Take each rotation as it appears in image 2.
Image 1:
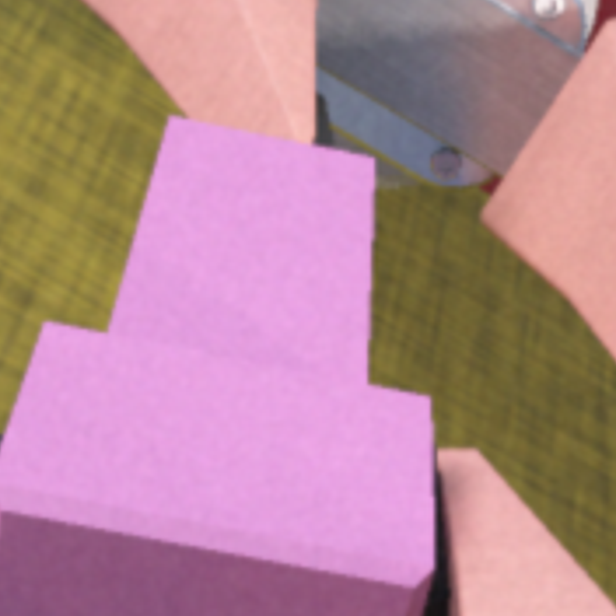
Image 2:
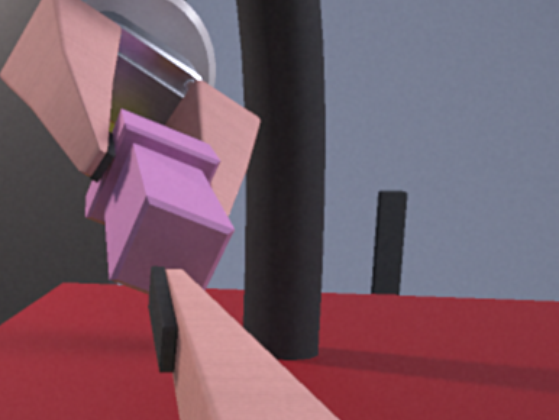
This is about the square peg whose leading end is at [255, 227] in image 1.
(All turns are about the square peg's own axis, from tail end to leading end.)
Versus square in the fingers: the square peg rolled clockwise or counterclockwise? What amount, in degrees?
10° counterclockwise
